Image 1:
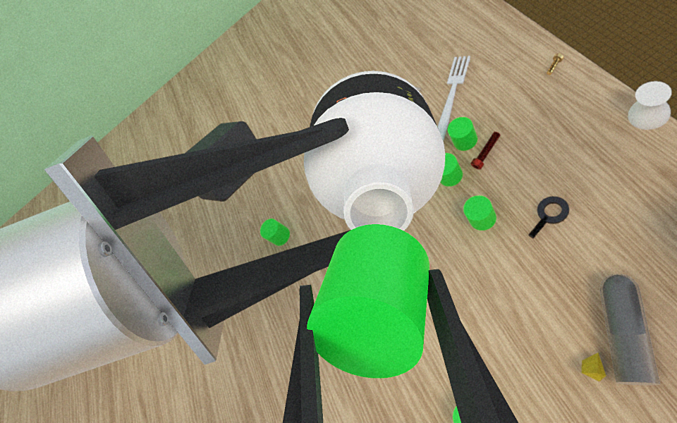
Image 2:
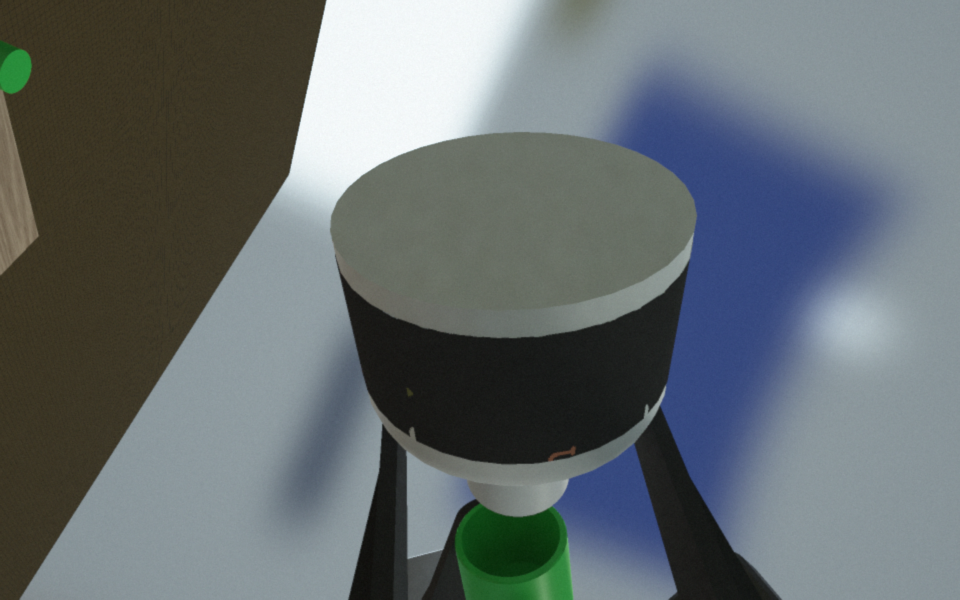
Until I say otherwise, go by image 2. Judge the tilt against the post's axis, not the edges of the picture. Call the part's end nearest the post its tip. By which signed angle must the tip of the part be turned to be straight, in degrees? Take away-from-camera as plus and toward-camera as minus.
-10°
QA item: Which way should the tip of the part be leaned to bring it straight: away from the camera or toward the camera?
The tip should be leaned 10° toward the camera.
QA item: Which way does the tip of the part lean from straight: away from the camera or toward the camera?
The tip leans 10° away from the camera.
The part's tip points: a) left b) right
a
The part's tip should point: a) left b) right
b
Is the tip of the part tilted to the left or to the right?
The tip is tilted to the left.
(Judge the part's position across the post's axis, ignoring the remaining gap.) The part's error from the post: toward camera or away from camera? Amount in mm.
Toward camera, 1.4 mm.
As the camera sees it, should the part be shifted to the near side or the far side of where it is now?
the far side
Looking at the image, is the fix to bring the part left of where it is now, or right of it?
The fix is to bring it right.
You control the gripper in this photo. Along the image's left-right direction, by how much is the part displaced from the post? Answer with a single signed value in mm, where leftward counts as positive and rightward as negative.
+1.9 mm
